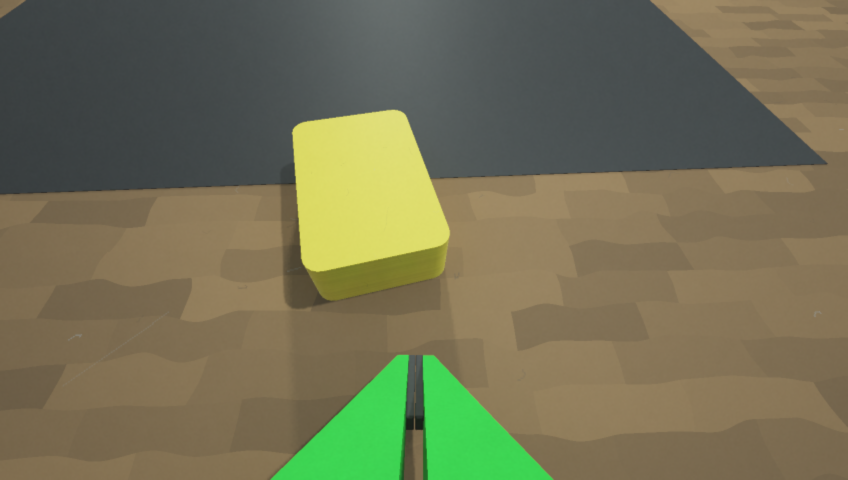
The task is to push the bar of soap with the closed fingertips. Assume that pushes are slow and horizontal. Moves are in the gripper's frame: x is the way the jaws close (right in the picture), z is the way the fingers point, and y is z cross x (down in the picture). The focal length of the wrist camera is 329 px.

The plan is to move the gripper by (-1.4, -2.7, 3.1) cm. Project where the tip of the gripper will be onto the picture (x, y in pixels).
(383, 253)

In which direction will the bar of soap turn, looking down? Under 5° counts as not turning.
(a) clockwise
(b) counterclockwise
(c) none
c

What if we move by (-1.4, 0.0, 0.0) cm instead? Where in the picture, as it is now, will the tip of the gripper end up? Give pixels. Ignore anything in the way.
(374, 360)

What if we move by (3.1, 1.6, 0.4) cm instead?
(500, 394)
